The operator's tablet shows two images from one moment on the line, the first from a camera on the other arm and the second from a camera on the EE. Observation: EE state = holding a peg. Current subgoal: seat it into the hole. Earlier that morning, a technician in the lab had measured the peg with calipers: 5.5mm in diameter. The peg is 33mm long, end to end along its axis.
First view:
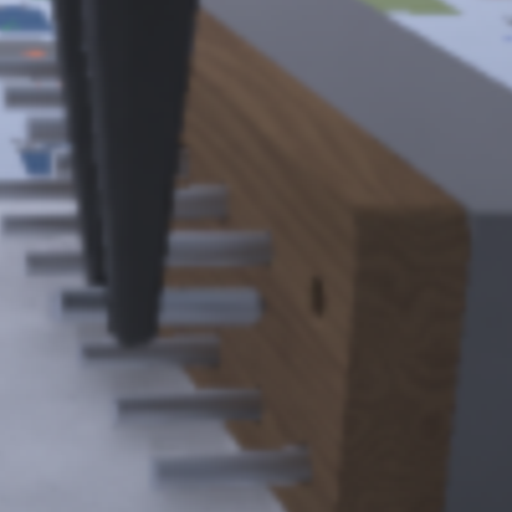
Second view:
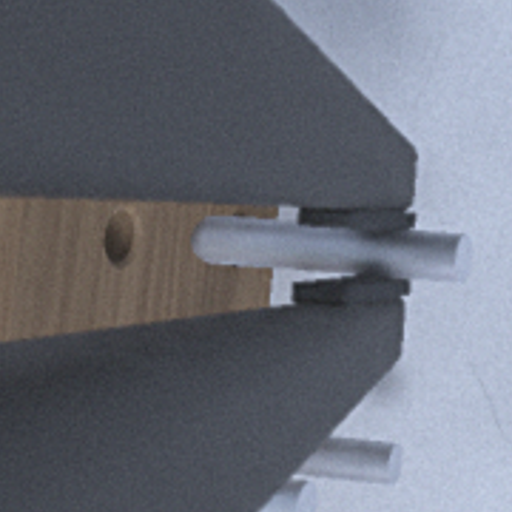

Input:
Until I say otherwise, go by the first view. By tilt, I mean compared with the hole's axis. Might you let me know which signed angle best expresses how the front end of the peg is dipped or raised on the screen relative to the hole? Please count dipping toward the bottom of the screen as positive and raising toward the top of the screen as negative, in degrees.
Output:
+2°
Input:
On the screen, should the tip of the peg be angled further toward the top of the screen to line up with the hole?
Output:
Yes
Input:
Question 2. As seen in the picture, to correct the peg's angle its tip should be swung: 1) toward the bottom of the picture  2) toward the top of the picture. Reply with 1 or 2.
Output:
2
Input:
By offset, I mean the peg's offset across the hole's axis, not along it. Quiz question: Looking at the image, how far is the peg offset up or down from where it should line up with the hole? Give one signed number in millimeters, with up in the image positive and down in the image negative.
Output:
-0.8 mm
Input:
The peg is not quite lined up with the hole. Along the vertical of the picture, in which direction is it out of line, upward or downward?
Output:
Downward
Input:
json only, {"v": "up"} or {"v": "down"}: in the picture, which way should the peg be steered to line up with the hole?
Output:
{"v": "up"}
